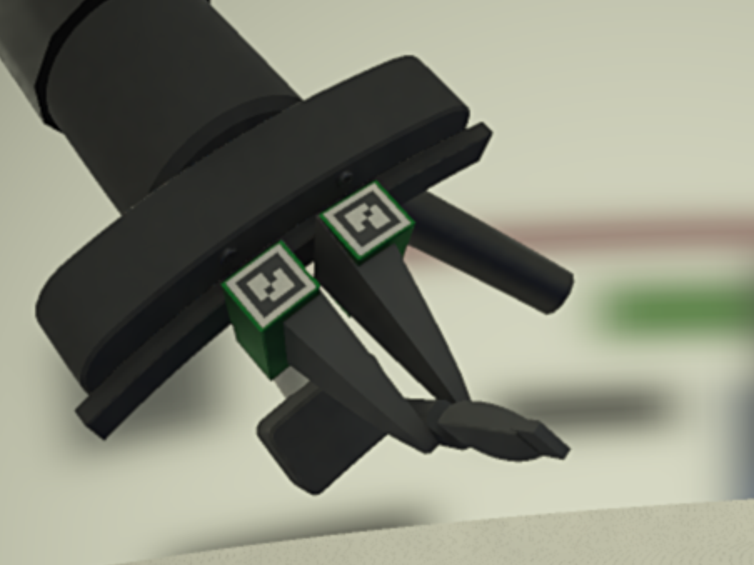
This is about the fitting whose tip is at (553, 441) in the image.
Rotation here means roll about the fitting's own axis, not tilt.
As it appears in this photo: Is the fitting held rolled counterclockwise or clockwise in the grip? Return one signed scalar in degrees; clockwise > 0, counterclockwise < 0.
-17
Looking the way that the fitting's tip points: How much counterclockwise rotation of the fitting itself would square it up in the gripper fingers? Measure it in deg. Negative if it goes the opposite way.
17
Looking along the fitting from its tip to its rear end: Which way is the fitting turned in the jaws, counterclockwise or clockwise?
Counterclockwise
